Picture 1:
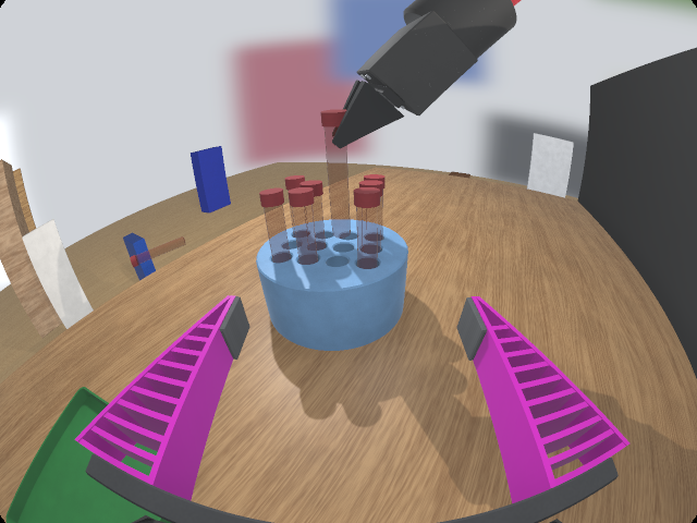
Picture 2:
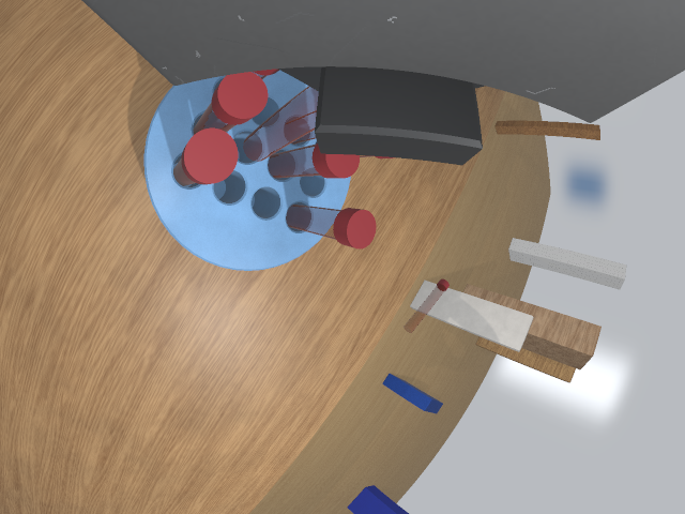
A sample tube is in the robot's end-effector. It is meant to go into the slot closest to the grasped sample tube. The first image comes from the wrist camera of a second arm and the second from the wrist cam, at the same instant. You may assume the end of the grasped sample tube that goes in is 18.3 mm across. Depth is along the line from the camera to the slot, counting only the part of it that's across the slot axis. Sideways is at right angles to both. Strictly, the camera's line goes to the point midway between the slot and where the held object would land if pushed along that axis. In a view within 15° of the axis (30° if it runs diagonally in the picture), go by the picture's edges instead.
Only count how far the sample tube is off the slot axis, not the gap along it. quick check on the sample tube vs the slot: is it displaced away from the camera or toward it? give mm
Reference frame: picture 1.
away from the camera, 2 mm

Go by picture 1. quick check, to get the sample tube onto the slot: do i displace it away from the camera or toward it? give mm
toward the camera, 2 mm

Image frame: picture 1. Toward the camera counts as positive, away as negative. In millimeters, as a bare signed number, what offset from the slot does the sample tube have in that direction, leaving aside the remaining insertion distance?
-2

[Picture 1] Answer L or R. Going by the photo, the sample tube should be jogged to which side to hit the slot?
R

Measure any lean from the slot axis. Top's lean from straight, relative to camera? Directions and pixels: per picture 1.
10° toward the camera.
